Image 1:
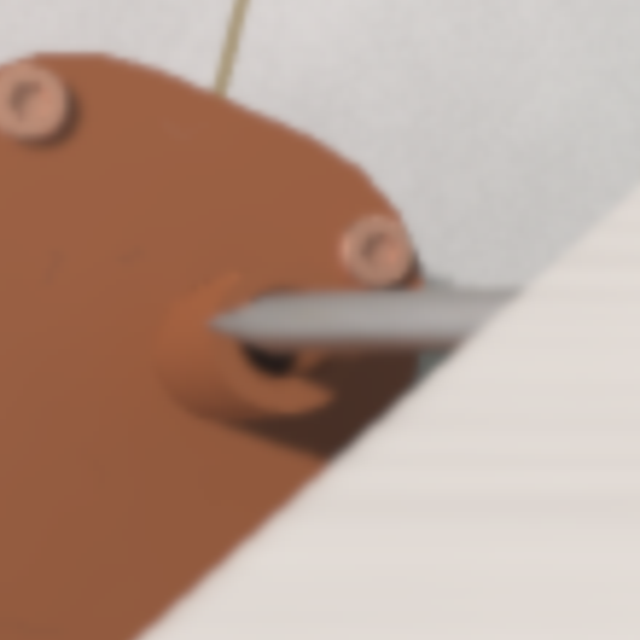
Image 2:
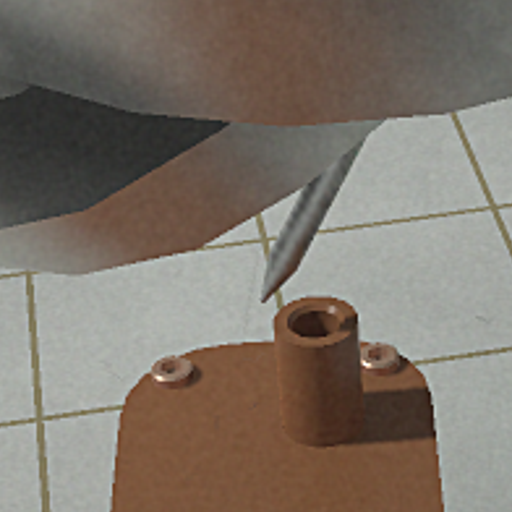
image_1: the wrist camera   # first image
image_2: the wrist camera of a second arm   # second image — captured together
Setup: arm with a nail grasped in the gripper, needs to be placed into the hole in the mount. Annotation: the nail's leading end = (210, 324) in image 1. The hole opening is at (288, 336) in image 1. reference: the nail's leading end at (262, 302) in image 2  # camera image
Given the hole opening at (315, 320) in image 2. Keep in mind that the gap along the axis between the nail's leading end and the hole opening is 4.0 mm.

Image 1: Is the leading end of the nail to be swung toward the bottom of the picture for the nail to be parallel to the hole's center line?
yes
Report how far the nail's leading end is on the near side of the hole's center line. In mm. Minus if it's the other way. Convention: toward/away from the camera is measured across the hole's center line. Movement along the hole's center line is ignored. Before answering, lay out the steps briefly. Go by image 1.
Image 1: leading end at (210, 324), hole at (288, 336)
Image 2: leading end at (262, 302), hole at (315, 320)
Let g be the gap along the axis, d the offset away from image 1's camera, and s the offset downward in image 1
s ≈ -1.8 mm
In image 1 it looks -3.9 mm out along the axis: 0.29 g + 0.96 d + 0.02 s = -3.9
In image 2 it looks 2.3 mm out along the axis: 0.81 g + 0.34 d - 0.48 s = 2.3
Solving: g = 4.0 mm, d = -5.2 mm
=> 5.2
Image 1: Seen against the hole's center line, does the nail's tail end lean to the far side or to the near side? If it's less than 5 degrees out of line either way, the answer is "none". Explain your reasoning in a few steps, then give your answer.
Leading end at (210, 324)
10 mm back along its center line: (349, 321)
If it were straight, that would be at (260, 310)
The difference has a component of 89.8 px to the far side
At about 18.65 px/mm, that's 89.8 / 18.65 = 4.8 mm
Its tail end leans asin(4.8 / 10) = 29° that way, so its leading end points to the near side
=> far side
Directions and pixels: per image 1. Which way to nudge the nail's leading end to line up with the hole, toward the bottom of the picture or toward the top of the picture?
down
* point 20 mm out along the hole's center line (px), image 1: (400, 309)
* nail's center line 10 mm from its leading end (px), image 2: (304, 220)
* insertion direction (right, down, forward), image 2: [0.05, 0.81, 0.58]
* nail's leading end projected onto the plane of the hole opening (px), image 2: (265, 333)
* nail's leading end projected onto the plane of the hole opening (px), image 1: (192, 329)
